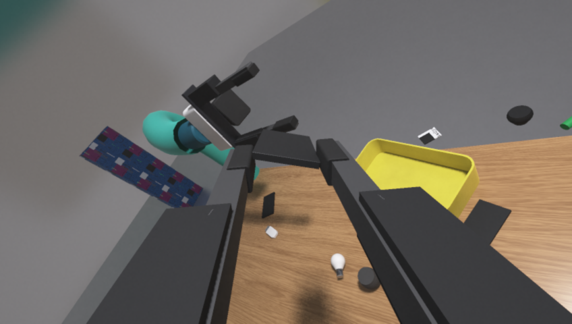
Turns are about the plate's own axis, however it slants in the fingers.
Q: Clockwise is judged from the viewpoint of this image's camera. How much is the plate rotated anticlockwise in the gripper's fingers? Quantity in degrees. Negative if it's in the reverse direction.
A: -13
